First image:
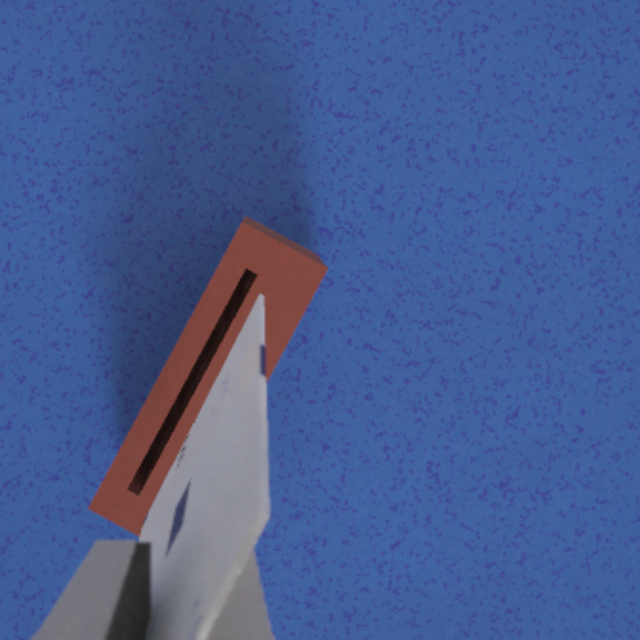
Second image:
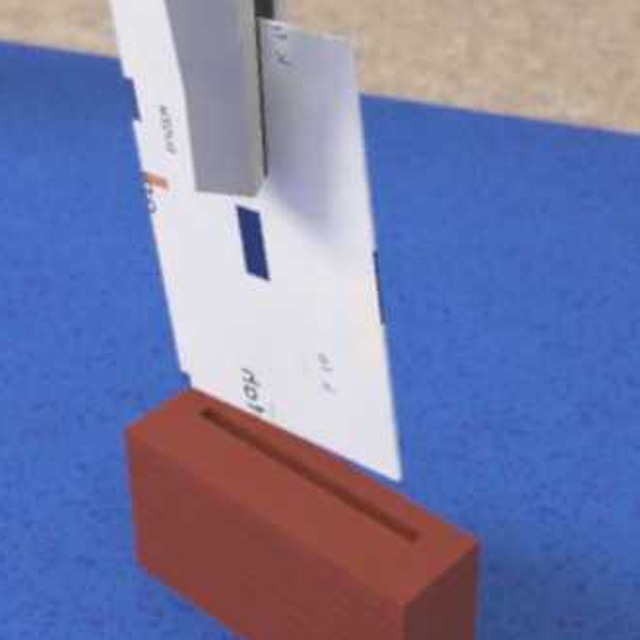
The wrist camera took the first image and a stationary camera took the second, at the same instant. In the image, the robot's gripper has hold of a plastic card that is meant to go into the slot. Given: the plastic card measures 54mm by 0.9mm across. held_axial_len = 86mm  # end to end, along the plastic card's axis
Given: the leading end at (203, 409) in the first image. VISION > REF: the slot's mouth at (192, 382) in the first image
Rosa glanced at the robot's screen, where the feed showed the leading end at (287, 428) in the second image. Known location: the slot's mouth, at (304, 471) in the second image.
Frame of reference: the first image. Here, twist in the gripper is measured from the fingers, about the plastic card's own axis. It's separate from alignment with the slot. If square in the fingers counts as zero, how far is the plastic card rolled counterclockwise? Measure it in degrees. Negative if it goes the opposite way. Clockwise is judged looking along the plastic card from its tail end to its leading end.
-27
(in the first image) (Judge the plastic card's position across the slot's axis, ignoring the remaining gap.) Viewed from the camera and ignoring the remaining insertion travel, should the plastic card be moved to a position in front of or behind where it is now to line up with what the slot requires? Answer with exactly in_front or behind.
in_front
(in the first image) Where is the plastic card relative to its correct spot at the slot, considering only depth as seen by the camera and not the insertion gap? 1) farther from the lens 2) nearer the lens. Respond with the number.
1
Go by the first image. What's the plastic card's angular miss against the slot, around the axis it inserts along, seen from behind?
2 degrees counterclockwise
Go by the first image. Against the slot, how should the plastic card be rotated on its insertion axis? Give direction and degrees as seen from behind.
Clockwise 2°
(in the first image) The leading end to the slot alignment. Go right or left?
Left
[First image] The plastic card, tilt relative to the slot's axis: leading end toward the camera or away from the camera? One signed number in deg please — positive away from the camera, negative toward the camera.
-5
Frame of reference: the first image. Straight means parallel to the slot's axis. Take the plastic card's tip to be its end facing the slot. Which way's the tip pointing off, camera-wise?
Toward the camera.
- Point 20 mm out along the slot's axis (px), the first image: (183, 407)
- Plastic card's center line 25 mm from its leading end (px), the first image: (192, 464)
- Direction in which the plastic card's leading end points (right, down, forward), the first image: [0.01, -0.09, 1.00]
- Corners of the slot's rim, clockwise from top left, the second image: (198, 414), (208, 406), (423, 534), (412, 543)
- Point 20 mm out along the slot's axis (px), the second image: (302, 389)
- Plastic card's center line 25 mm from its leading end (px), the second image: (269, 319)
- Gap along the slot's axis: 0.0129 m
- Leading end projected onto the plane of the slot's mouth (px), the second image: (288, 480)
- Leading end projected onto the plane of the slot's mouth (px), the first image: (207, 392)
